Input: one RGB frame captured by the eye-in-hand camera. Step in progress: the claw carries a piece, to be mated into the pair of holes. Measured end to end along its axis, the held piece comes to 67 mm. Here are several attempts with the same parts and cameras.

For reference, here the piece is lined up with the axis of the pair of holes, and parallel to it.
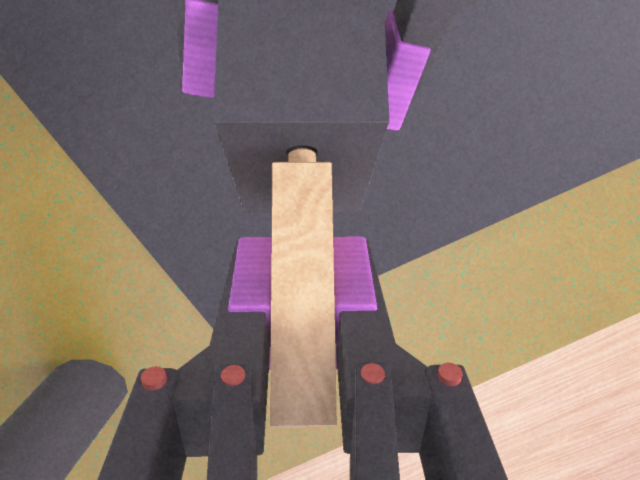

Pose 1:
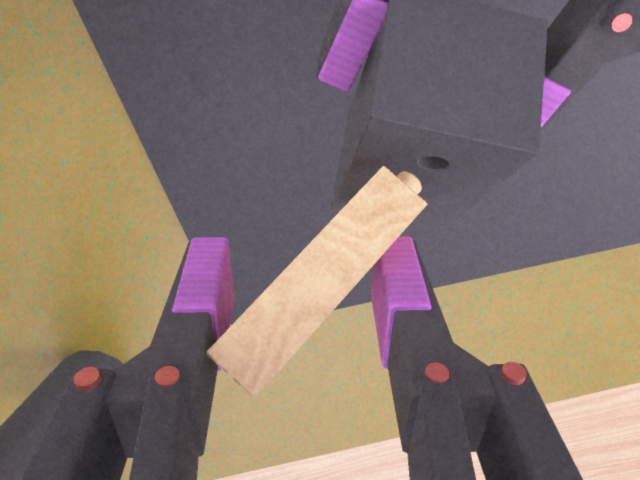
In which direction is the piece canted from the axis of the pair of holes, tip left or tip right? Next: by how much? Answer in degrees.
right, 31°
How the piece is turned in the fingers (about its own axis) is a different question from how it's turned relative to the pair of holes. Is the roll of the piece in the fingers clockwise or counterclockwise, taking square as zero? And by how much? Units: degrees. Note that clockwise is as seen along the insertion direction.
clockwise, 7°
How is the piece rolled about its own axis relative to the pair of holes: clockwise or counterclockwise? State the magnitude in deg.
0°
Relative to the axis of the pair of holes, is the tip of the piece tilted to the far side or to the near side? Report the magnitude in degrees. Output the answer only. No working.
far side, 8°
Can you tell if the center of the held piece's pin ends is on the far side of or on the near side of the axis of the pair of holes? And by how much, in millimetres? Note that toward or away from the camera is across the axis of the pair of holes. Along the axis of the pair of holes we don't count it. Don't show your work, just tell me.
far side, 0.7 mm
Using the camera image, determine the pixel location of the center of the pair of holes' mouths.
[417, 183]
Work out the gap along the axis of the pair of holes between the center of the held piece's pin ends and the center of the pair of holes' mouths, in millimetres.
5.1 mm

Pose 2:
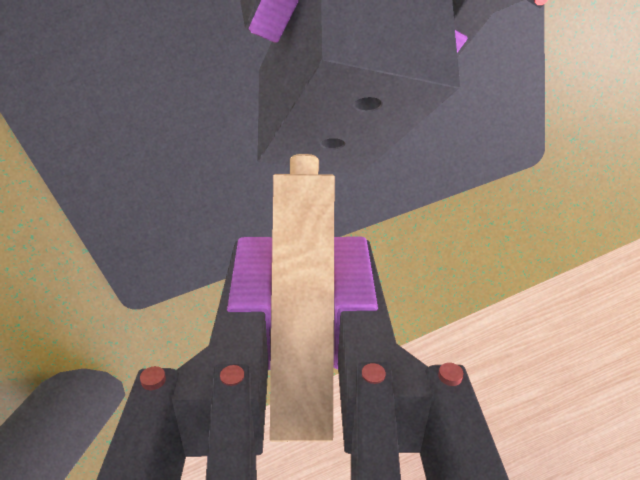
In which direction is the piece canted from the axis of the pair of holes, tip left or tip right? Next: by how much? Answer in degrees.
right, 1°
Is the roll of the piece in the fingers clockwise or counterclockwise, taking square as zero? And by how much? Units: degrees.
0°
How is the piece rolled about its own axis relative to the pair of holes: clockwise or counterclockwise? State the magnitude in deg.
counterclockwise, 19°
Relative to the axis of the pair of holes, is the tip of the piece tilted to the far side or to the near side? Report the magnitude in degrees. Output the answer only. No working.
near side, 10°
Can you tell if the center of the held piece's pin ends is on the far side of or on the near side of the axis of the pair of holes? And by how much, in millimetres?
near side, 15.4 mm
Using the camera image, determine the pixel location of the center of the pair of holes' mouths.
[349, 125]
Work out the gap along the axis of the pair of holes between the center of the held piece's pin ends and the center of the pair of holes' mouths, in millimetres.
20.9 mm

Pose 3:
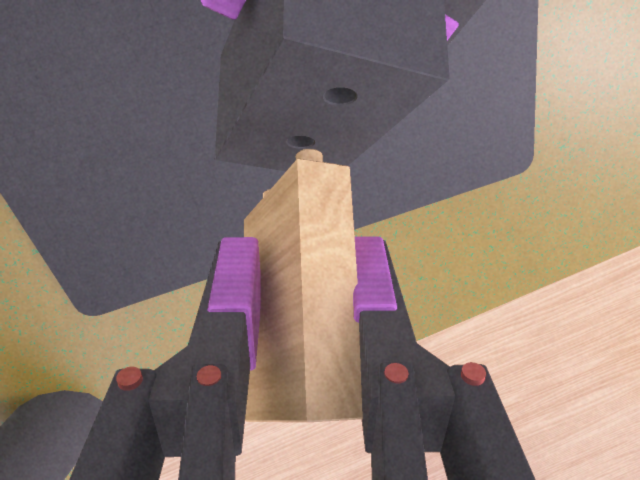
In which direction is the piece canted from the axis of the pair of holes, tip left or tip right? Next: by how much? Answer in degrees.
left, 3°
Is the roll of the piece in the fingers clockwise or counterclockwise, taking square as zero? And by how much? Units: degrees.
clockwise, 22°
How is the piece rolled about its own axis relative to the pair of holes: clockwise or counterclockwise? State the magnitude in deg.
clockwise, 1°
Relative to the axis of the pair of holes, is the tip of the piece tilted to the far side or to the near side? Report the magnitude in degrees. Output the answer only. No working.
far side, 2°
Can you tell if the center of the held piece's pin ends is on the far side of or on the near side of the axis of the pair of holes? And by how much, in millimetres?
far side, 13.5 mm
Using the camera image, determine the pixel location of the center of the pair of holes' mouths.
[318, 121]
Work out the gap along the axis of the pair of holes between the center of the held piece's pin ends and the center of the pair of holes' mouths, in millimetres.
9.9 mm
